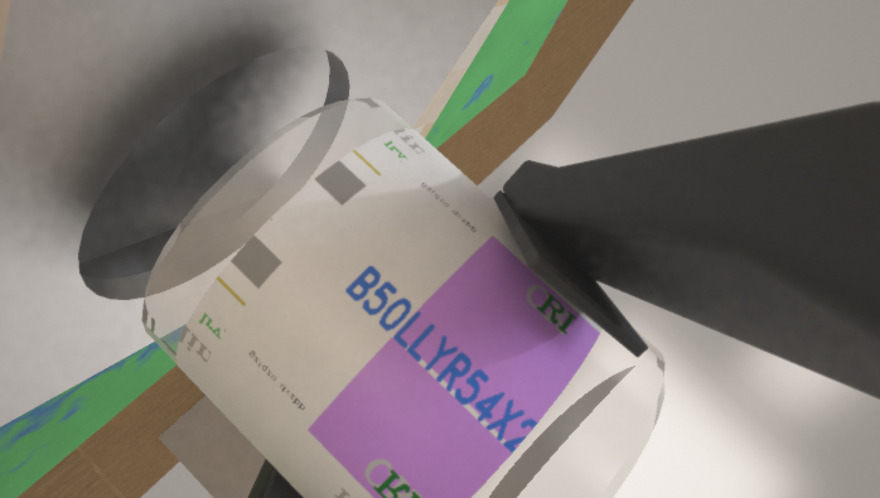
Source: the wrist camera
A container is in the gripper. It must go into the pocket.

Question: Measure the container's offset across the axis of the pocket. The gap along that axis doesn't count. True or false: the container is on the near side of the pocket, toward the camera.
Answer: False

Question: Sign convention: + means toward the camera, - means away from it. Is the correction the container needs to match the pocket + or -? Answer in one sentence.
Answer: The correction is +.

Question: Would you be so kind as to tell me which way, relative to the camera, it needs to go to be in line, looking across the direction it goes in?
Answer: Toward the camera

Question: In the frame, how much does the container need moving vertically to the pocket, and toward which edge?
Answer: 1 mm, toward the bottom edge
